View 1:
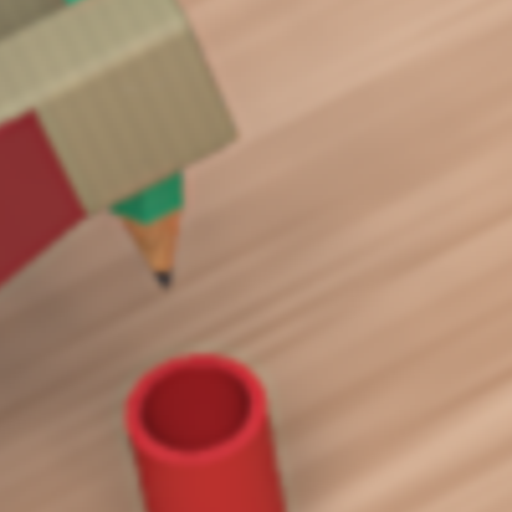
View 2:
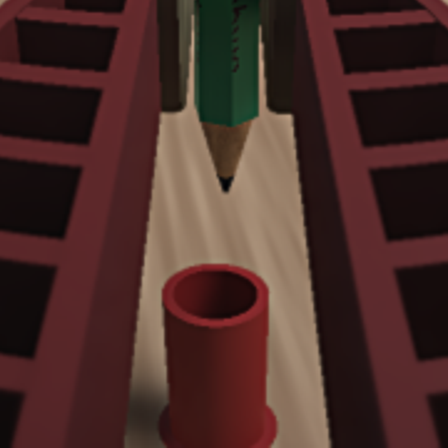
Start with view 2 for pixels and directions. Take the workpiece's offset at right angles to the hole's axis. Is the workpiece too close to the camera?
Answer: Yes.
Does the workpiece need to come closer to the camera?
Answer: No.
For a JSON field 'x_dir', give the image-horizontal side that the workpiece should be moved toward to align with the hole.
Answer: left
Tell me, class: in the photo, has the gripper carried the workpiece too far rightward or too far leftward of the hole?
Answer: It has carried it too far rightward.
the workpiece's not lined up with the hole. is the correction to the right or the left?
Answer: to the left
